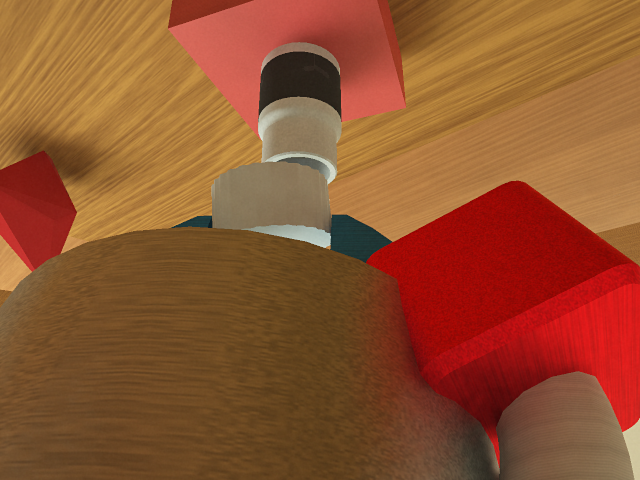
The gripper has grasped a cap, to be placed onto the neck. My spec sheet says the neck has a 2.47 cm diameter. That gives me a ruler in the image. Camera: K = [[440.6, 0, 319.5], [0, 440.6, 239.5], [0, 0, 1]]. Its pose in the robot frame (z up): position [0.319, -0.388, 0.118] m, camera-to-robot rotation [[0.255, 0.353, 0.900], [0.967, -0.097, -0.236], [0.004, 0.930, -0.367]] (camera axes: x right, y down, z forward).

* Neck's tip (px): (299, 173)
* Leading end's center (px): (270, 188)
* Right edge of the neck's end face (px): (335, 175)
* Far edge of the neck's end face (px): (297, 190)
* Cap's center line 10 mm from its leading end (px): (272, 223)
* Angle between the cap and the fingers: 33°
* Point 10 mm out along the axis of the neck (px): (298, 201)
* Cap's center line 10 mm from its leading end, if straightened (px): (269, 222)
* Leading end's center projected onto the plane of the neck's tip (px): (272, 139)

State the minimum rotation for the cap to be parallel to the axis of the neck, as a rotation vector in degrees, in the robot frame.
[4, -6, 0]

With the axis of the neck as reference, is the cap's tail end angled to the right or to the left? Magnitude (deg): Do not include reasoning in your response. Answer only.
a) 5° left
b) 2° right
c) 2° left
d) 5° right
d

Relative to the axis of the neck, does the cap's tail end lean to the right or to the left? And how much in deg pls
5° right

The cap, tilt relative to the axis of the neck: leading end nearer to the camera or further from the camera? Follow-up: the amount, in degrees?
4° nearer

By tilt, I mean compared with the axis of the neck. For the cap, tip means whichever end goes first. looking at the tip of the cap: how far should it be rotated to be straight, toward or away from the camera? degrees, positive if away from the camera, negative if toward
+4°

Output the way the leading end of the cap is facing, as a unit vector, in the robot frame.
[-0.10, -0.06, -0.99]

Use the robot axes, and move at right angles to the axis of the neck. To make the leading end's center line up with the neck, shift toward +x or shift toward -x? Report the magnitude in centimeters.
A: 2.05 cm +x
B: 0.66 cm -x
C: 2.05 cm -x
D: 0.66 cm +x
A

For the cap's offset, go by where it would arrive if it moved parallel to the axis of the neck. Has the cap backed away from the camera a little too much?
No

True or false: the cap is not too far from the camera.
True

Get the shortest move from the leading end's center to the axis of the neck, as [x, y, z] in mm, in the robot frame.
[20.5, 1.6, 0.0]

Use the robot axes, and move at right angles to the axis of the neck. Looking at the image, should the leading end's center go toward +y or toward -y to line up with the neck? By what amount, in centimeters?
0.16 cm +y
